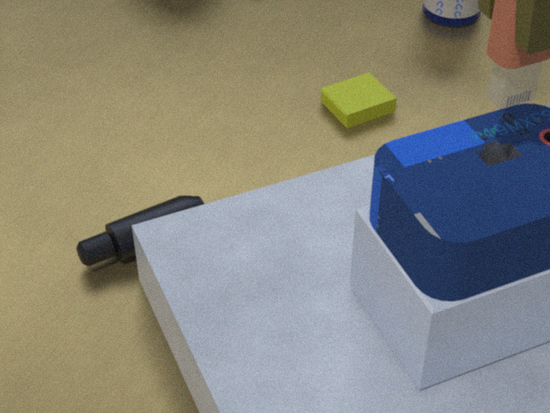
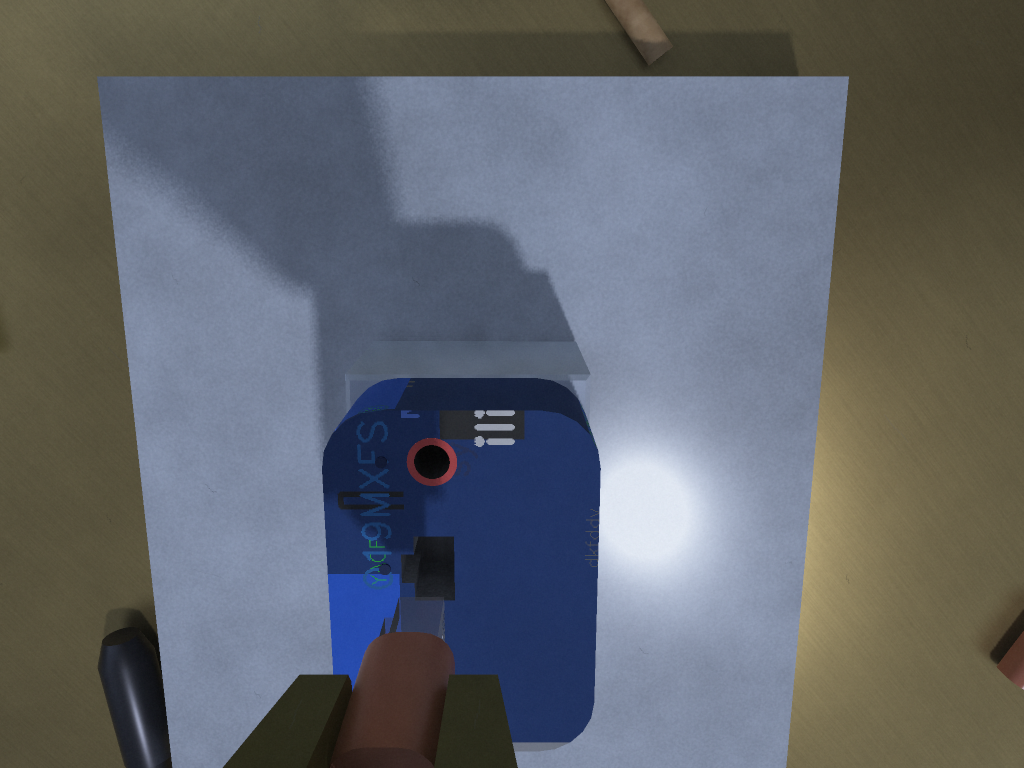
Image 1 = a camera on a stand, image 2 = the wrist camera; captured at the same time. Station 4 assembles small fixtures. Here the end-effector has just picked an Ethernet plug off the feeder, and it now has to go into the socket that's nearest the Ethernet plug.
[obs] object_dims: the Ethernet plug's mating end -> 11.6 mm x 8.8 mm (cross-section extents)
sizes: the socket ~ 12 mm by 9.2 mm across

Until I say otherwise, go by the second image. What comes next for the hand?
It's lined up and straight, so guide it straight in.
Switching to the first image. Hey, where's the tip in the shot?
(510, 98)
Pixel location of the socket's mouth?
(499, 154)
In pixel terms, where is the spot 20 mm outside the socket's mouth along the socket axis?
(510, 99)
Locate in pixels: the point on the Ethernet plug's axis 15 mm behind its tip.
(519, 54)
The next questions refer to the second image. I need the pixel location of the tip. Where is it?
(422, 631)
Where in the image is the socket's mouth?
(434, 568)
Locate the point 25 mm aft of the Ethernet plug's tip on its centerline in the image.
(400, 742)
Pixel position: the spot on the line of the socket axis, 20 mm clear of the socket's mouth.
(422, 629)
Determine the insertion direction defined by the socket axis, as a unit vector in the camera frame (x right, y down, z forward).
[0.00, -0.23, 0.97]
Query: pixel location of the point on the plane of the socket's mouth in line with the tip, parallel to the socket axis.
(434, 569)
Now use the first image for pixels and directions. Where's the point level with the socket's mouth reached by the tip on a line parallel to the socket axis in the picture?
(499, 154)
